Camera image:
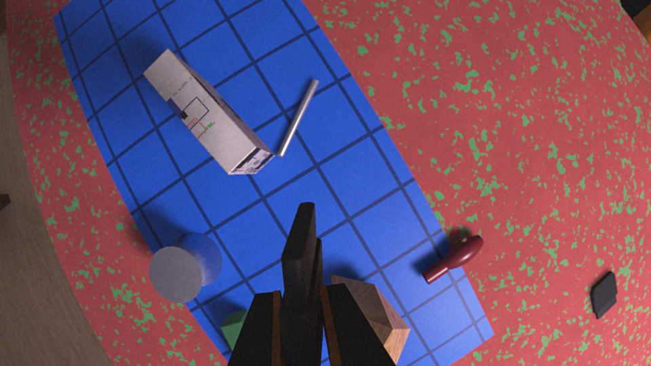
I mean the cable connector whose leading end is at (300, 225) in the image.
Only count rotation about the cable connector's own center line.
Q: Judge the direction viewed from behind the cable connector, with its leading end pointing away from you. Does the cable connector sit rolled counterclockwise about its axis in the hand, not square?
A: Yes
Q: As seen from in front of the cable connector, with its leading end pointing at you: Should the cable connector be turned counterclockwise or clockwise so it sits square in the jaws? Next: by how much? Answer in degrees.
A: Counterclockwise, 8.5°
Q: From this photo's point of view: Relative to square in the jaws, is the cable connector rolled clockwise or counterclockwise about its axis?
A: Clockwise
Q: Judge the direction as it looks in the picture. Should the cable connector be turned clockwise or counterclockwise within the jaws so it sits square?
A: Counterclockwise
